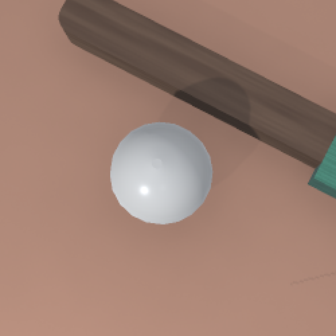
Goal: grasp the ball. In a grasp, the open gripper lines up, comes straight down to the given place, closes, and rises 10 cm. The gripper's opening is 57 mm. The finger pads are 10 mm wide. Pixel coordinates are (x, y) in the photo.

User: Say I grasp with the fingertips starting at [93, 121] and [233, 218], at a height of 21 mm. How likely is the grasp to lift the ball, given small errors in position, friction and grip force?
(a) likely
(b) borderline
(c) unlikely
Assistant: b
